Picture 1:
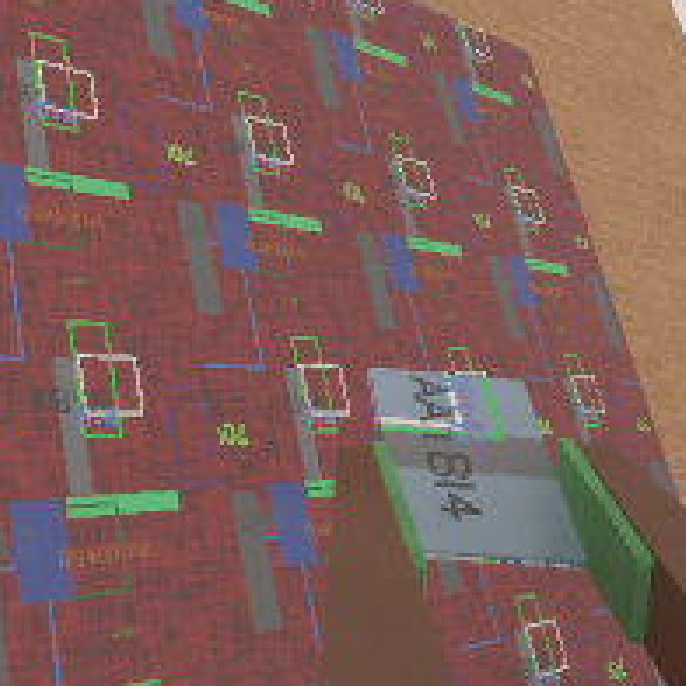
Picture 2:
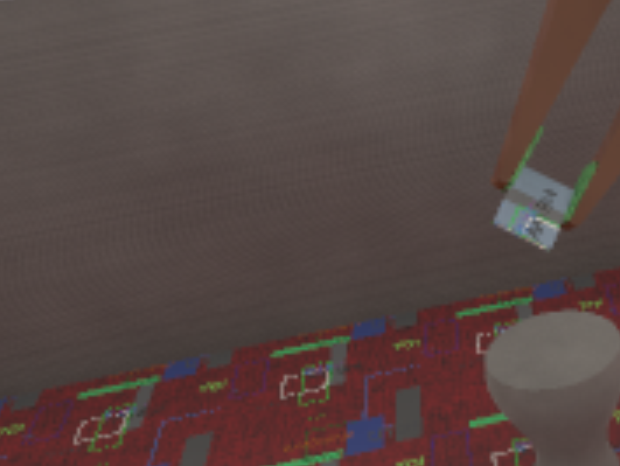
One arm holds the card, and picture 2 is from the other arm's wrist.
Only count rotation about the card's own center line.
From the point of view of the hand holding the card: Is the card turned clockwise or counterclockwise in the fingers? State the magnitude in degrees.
clockwise, 8°
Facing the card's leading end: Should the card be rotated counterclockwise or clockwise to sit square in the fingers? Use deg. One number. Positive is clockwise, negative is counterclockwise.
8
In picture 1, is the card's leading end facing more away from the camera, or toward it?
away
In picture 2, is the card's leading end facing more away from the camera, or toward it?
toward
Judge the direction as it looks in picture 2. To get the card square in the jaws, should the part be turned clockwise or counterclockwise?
clockwise
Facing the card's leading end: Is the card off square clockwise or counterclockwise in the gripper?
counterclockwise
